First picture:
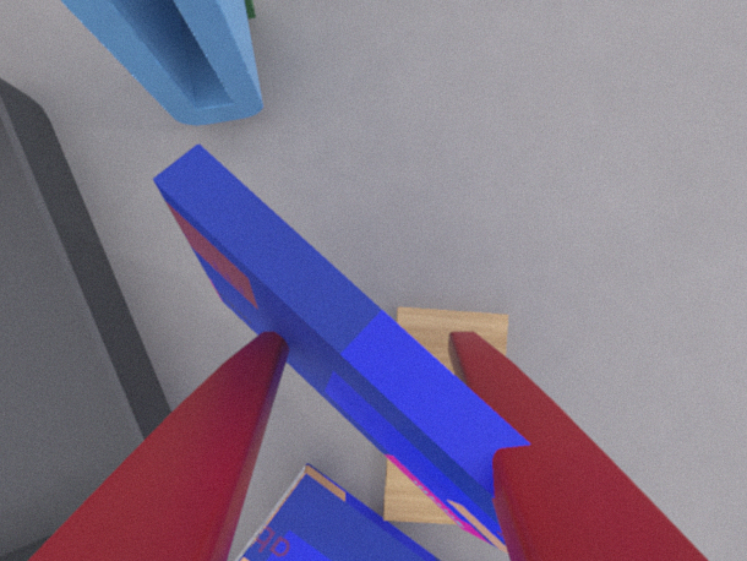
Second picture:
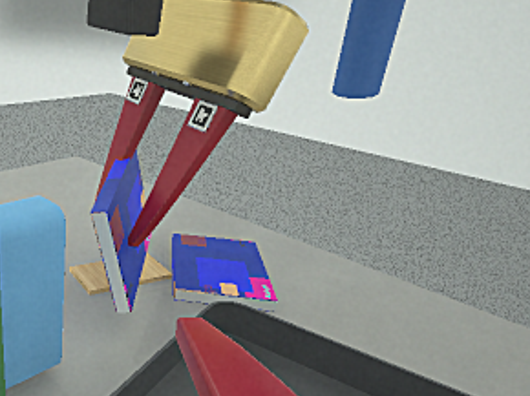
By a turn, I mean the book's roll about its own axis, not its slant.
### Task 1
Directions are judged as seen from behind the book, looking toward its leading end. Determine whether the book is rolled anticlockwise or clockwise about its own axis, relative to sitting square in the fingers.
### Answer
clockwise
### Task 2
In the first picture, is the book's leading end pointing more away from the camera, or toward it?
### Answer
away
